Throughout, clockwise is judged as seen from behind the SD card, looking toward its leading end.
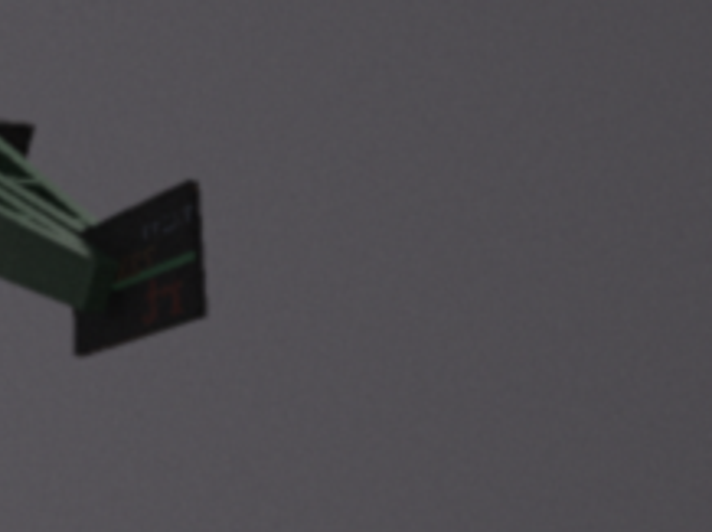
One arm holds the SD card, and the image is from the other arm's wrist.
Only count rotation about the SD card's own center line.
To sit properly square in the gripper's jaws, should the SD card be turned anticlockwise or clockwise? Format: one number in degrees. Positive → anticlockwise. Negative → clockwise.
-3

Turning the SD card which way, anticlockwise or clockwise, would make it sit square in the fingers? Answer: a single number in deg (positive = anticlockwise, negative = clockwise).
-3
